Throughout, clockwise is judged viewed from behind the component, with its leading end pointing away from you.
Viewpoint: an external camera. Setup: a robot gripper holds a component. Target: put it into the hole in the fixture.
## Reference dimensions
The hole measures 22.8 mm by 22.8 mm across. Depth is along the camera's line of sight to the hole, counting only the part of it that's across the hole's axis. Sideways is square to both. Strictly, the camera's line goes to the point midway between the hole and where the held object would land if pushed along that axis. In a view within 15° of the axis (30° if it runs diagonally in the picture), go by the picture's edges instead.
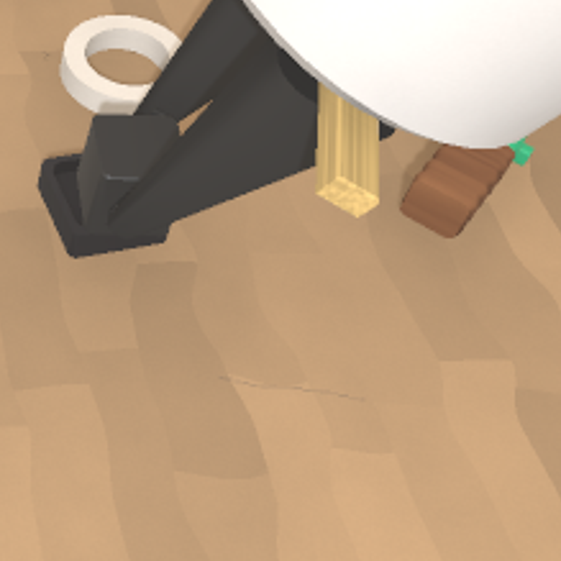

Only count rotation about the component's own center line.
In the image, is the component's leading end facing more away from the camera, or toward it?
away
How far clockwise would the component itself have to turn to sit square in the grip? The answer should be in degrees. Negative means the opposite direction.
15
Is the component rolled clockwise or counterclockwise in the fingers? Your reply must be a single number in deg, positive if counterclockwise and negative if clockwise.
15
